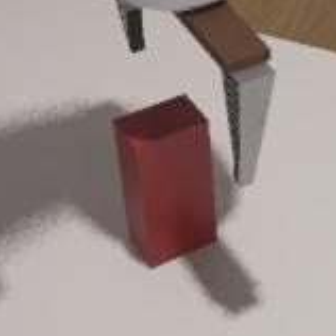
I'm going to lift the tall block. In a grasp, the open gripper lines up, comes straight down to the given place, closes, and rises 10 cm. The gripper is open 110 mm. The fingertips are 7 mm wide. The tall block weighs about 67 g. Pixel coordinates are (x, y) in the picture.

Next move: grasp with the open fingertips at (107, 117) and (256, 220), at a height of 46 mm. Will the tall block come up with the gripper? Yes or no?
Yes
